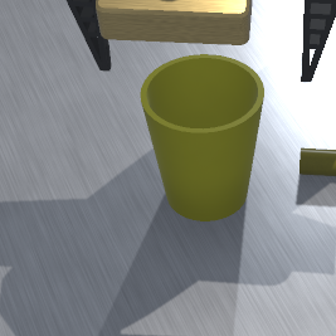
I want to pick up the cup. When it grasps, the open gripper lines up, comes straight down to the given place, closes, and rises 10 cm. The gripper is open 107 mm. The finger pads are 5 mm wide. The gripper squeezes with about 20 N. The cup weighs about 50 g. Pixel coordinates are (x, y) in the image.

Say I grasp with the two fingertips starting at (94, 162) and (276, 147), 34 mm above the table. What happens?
It's held firmly, and lifts cleanly.
